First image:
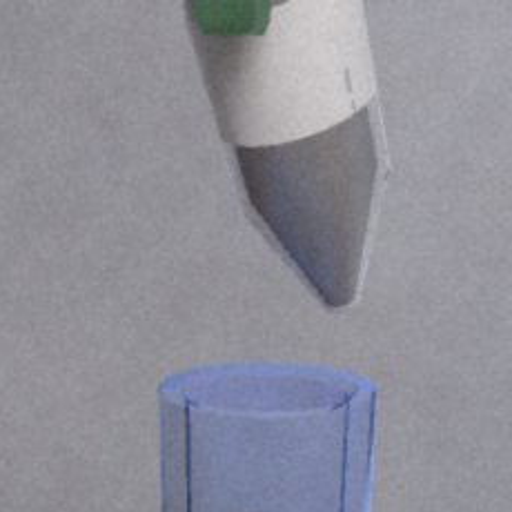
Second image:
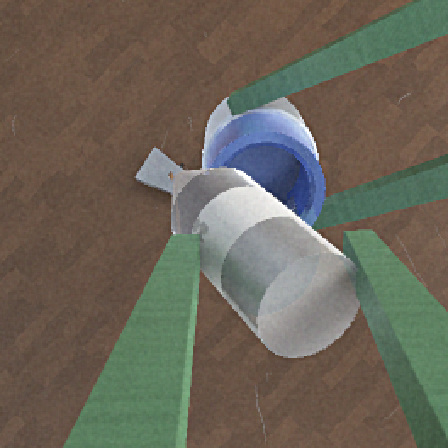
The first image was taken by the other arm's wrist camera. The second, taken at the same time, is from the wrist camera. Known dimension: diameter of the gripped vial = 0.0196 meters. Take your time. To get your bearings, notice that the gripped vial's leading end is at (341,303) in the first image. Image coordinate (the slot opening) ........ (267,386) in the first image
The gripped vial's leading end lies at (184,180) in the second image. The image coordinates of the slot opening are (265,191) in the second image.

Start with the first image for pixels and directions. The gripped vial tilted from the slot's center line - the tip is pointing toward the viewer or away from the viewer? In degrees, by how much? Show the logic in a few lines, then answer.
If it were straight, the gripped vial would be seen about 80° from end-on
It's seen about 59° from end-on
Its back end leans 80 - 59 = 21° toward the viewer, so its tip points away from the viewer
=> away, 21°
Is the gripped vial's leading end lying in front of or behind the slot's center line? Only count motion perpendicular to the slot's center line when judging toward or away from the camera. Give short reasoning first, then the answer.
The first image: tip at (341,303), slot at (267,386)
The second image: tip at (184,180), slot at (265,191)
Let g be the gap along the axis, d the offset away from the first image's camera, and s the offset to the right in the first image
s ≈ 9.5 mm
In the first image it looks 11.5 mm out along the axis: 0.97 g + 0.25 d - 0.01 s = 11.5
In the second image it looks -17.1 mm across the axis (right is positive): -1.0 d - 0.09 s = -17.1
Solving: g = 7.8 mm, d = 16.2 mm
=> behind
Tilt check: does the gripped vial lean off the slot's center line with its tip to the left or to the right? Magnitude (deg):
right, 15°
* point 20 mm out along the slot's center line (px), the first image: (269,222)
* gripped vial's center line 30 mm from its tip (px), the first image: (290,86)
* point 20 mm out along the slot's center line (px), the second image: (270,217)
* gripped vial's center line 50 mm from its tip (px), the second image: (295,290)
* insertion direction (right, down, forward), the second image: [0.00, -0.34, 0.94]
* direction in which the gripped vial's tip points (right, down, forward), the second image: [-0.41, -0.43, 0.80]
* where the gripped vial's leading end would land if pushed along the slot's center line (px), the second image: (185,172)
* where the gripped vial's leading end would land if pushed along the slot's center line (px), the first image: (339,358)
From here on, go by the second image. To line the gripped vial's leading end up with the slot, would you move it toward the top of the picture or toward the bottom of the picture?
down
